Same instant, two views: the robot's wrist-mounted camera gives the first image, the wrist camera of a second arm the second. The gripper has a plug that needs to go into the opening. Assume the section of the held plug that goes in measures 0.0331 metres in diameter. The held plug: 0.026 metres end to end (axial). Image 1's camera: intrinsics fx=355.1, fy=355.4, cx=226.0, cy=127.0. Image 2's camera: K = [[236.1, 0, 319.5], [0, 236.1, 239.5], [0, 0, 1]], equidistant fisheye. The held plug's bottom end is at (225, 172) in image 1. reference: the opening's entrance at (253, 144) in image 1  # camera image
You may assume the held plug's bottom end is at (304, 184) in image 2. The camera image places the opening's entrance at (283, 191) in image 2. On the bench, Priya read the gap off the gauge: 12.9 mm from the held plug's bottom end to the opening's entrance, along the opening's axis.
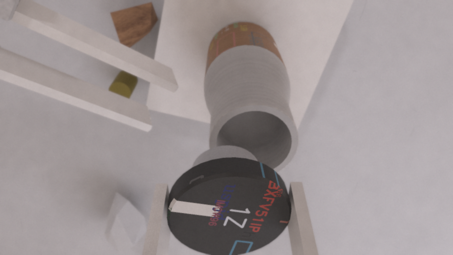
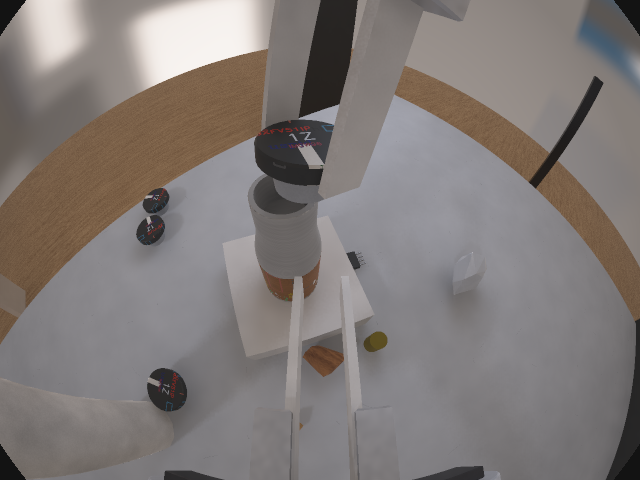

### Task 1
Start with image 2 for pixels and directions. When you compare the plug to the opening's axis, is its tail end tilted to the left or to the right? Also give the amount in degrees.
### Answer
3° right

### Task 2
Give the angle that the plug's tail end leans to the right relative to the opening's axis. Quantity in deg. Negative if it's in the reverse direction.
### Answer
3

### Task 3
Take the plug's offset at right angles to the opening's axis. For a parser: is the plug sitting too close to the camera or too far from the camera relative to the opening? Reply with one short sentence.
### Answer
It is too close to the camera.

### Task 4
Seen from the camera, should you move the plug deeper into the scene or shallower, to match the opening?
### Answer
Deeper

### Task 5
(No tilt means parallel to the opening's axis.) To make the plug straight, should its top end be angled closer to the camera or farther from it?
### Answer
It should be angled closer to the camera.
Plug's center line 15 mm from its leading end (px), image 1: (228, 198)
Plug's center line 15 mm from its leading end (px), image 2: (305, 158)
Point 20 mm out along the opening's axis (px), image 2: (280, 163)
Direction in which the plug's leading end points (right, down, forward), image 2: [-0.10, 0.63, 0.77]
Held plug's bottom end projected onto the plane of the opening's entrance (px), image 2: (303, 201)
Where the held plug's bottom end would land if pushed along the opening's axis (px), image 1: (225, 154)
